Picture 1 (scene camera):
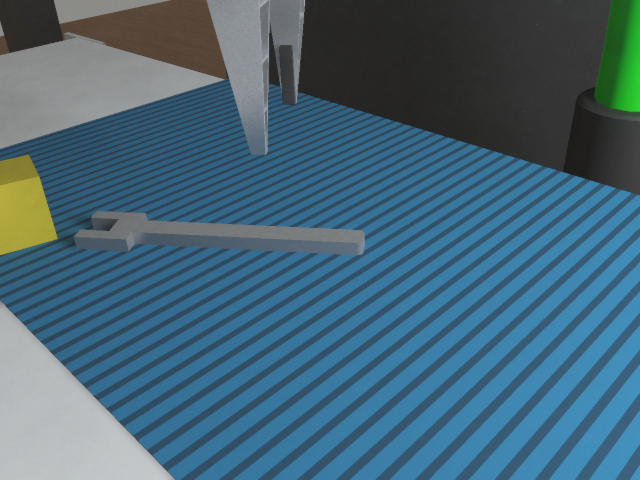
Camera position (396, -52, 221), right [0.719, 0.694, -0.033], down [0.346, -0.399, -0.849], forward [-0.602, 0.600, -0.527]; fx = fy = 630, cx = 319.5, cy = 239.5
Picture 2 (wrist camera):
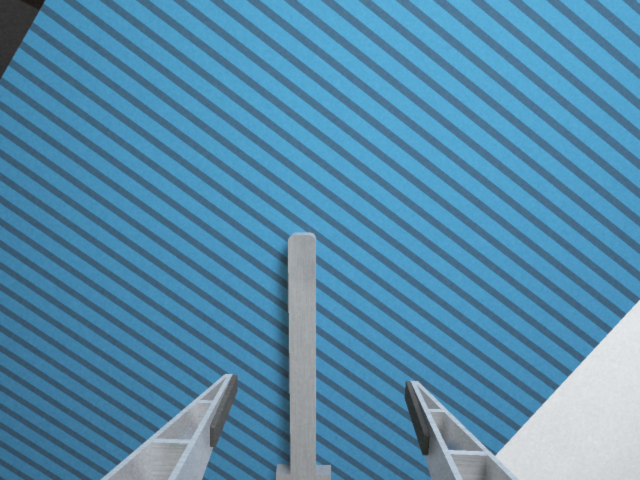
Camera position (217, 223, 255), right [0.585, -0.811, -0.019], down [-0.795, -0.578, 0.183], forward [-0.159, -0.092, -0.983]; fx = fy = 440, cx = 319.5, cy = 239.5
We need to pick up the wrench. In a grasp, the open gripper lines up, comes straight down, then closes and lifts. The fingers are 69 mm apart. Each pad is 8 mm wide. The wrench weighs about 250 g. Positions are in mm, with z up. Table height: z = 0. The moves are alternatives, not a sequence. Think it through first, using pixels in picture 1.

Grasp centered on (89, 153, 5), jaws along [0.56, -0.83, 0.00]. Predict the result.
Open fingertips: (194, 261) and (226, 207)
Their height above the table: 5 mm
Way in: clear.
The fingers overlap it by 4 mm from their tips.
Width at the pads: 15 mm
Once gripped, the pads press on it head-on.
Weight: about 250 g
Center of mass: (208, 235), 2 mm horizontally from the middle of where it's gripped
The pads can hold that.
Answer: It's held firmly, and lifts cleanly.

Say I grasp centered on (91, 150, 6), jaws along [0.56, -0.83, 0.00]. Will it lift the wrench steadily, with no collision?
Open fingertips: (192, 263) and (225, 209)
Their height above the table: 6 mm
Way in: clear.
The fingers overlap it by 3 mm from their tips.
Width at the pads: 15 mm
Once gripped, the pads press on it head-on.
Weight: about 250 g
Center of mass: (208, 235), 2 mm horizontally from the middle of where it's gripped
The pads can hold that.
Answer: Yes.
